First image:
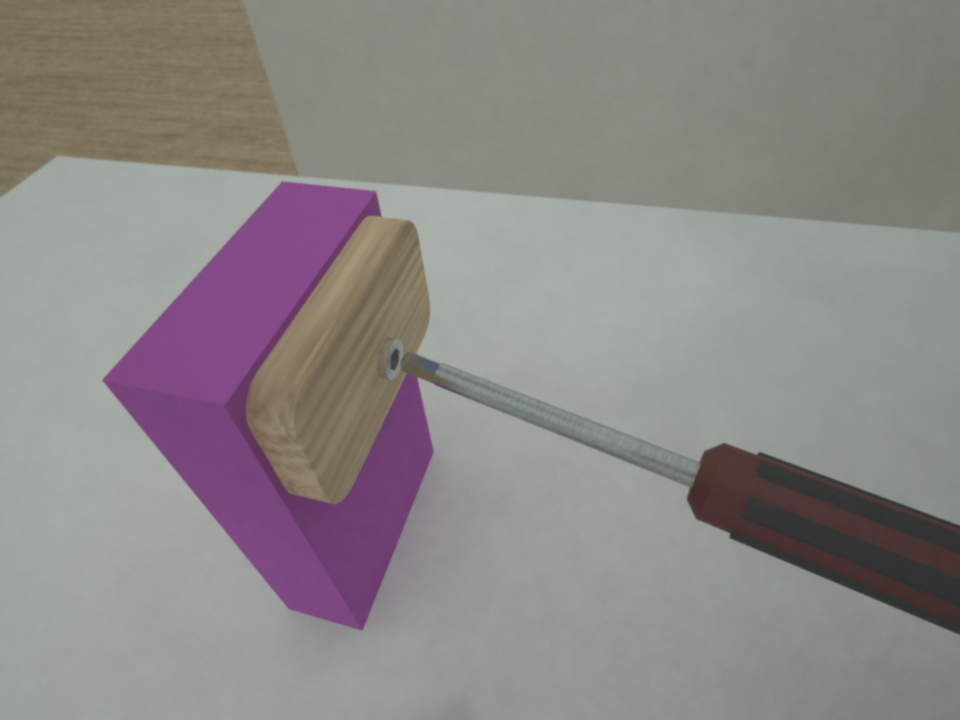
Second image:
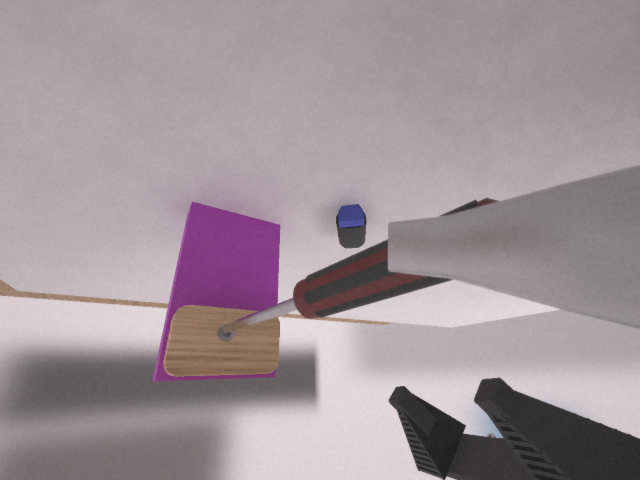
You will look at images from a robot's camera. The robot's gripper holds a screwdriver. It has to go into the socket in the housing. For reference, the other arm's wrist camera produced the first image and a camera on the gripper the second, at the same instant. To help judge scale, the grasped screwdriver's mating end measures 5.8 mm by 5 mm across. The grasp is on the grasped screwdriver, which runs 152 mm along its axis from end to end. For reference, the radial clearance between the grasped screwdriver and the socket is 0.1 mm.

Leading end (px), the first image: [405, 360]
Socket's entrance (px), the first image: [394, 359]
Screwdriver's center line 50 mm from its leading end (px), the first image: [595, 435]
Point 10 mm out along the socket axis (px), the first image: [433, 365]
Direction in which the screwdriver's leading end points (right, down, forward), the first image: [-0.88, -0.33, 0.33]
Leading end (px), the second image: [225, 329]
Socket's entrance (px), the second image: [226, 332]
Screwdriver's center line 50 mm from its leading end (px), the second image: [274, 311]
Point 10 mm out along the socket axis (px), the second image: [231, 329]
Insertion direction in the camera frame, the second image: [-0.52, 0.38, 0.77]
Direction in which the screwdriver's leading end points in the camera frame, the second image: [-0.68, 0.37, 0.63]
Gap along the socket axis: 2 mm
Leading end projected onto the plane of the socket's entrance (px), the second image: [225, 329]
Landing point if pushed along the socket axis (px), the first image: [397, 359]
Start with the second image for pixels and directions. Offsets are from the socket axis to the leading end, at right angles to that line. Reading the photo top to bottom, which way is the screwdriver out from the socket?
Toward the top
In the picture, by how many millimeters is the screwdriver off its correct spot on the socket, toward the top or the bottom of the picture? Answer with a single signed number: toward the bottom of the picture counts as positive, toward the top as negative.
-2 mm
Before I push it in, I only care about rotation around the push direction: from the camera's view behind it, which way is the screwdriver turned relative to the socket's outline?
Counterclockwise
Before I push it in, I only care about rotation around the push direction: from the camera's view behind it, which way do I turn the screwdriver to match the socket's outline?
Clockwise
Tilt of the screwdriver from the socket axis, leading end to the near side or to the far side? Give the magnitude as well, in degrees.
Near side, 11°
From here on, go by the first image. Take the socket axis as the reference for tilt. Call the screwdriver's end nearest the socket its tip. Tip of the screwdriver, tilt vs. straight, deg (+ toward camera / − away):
-6°
